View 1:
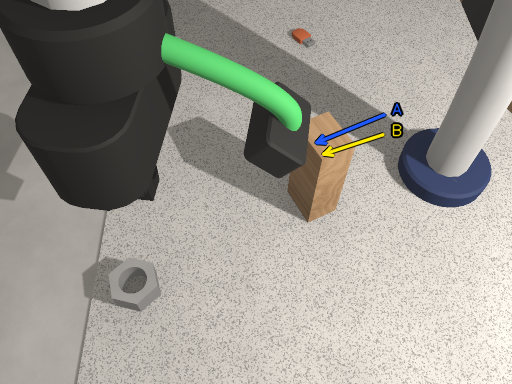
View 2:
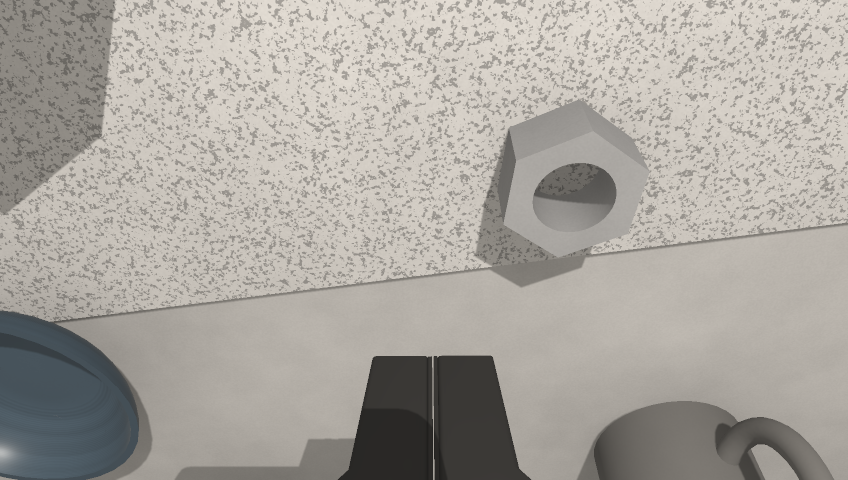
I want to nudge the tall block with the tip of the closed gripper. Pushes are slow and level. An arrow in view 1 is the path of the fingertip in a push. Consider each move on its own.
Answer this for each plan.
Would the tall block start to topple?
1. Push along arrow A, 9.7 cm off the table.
Yes.
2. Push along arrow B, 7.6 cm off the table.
Yes.
